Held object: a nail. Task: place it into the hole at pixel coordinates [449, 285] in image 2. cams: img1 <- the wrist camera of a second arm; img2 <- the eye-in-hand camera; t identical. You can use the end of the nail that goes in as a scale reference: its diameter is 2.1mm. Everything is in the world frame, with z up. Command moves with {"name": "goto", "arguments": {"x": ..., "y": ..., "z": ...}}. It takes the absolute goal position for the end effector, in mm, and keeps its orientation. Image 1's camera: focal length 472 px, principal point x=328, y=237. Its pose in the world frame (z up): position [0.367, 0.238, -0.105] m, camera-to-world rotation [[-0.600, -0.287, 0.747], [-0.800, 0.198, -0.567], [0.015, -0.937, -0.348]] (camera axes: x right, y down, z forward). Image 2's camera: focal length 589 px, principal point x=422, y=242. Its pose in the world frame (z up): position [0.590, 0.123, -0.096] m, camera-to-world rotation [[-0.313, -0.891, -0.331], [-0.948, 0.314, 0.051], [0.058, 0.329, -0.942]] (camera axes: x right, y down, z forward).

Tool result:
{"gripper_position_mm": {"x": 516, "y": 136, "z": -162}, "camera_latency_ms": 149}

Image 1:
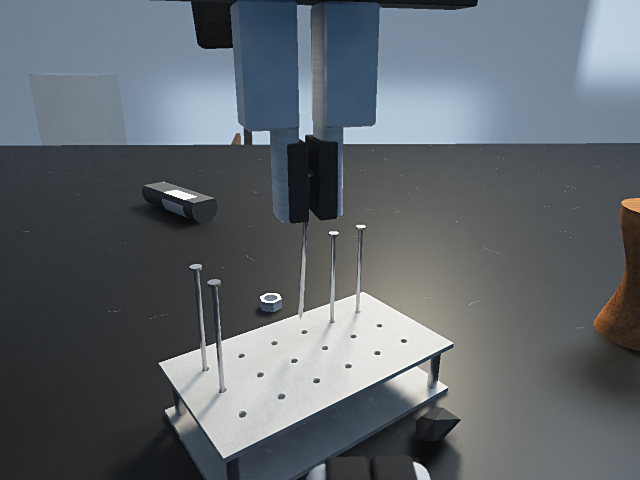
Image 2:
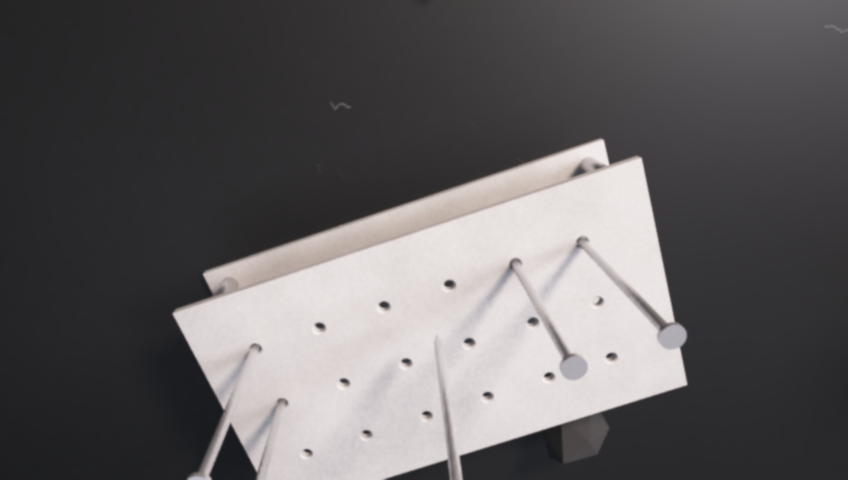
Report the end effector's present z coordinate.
-162
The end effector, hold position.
{"name": "goto", "arguments": {"x": 516, "y": 136, "z": -162}}
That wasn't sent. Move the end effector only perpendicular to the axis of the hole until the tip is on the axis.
{"name": "goto", "arguments": {"x": 522, "y": 130, "z": -162}}
